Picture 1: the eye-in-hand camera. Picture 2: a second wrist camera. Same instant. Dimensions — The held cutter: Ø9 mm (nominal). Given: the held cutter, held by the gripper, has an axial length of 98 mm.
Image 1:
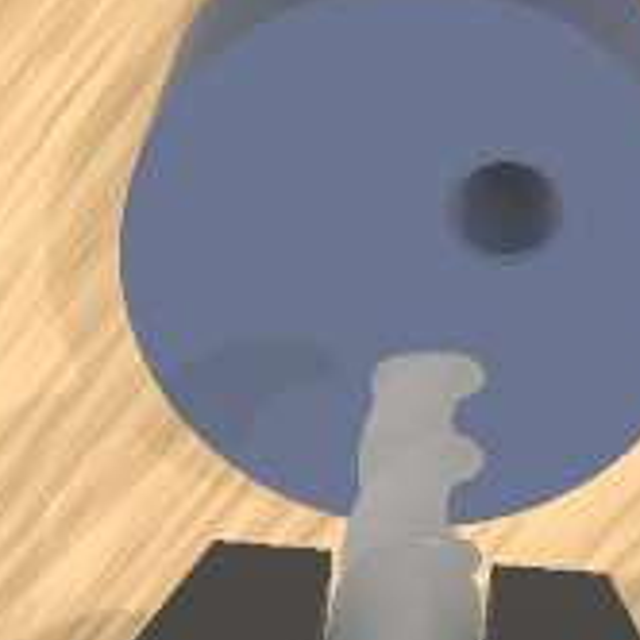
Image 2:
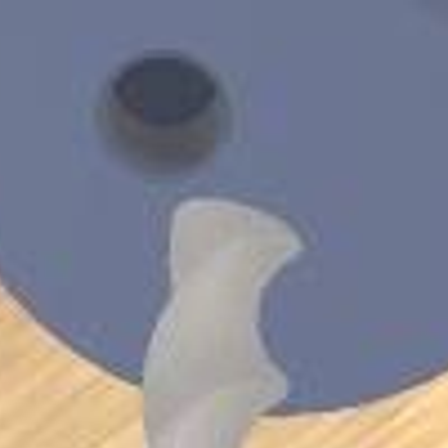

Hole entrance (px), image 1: (505, 212)
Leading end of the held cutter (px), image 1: (429, 376)
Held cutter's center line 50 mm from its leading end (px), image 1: (409, 584)
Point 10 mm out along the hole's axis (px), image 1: (504, 256)
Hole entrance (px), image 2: (163, 117)
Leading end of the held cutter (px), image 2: (237, 231)
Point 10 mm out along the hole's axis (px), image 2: (162, 137)
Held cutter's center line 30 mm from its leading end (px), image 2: (210, 422)
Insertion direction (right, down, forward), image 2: [-0.08, -0.17, 0.98]
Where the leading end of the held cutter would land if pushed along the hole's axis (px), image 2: (231, 147)
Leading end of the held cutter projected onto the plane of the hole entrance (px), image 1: (443, 202)
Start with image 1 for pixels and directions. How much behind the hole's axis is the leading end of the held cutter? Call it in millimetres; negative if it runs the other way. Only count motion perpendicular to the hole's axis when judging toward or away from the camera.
-0.6
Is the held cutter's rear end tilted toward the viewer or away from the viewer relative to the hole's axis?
Toward
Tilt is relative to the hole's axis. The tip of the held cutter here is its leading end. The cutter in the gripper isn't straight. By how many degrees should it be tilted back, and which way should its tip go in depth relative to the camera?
12°, tip toward the camera
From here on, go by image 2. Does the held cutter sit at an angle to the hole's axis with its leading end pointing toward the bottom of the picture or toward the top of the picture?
Up
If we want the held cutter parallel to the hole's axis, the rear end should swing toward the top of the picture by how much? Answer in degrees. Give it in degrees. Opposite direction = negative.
+11
